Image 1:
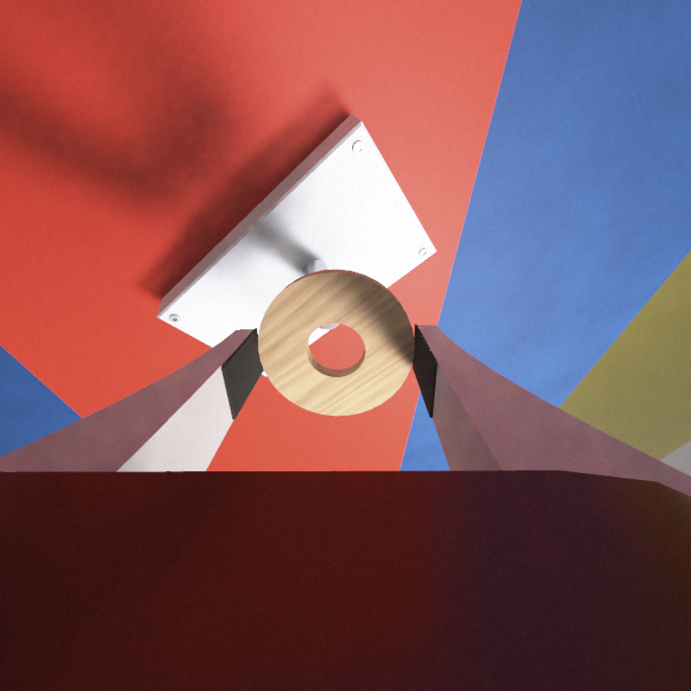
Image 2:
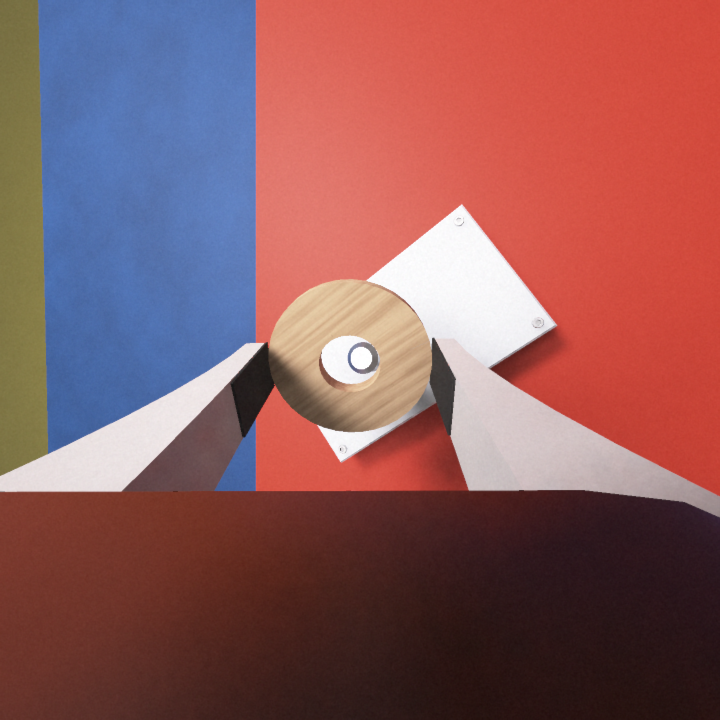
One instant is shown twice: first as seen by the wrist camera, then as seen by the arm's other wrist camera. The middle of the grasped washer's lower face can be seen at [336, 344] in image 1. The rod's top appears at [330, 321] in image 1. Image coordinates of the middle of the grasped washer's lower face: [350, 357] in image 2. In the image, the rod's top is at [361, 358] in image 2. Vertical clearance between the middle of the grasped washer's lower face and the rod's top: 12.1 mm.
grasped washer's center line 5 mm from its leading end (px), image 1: [335, 350]
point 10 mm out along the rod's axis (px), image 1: [335, 339]
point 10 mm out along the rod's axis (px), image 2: [352, 359]
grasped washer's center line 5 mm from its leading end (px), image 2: [349, 363]
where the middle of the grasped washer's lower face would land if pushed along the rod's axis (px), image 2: [361, 356]
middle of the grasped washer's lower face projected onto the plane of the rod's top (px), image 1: [330, 322]

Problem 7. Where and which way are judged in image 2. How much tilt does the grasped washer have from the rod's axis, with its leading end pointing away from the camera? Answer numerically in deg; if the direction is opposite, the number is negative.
+12.1

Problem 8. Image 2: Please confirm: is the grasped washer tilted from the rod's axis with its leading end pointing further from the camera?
yes
